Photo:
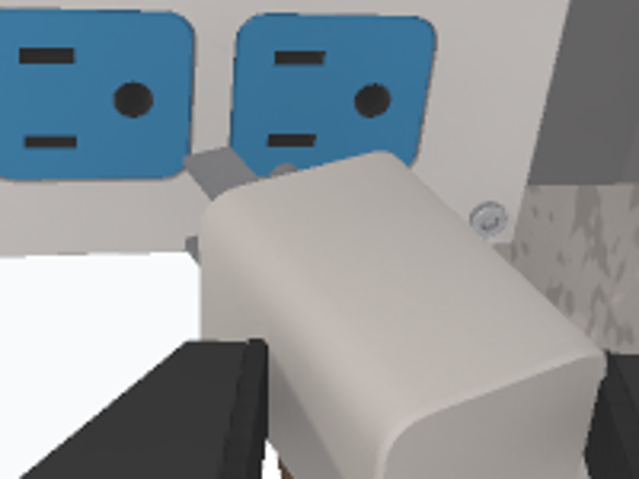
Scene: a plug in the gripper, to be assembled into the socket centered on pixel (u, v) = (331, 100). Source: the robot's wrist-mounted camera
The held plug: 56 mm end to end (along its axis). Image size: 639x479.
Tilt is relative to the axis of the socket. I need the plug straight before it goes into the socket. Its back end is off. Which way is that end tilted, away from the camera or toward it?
Away from the camera.
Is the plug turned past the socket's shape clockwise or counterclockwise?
counterclockwise
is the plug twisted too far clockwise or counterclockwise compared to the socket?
counterclockwise
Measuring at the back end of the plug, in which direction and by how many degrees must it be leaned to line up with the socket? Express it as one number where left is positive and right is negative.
+17.1°
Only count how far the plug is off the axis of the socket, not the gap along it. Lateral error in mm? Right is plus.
-15.3 mm
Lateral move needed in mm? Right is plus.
15.3 mm
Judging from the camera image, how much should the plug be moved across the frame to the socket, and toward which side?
15.3 mm toward the right
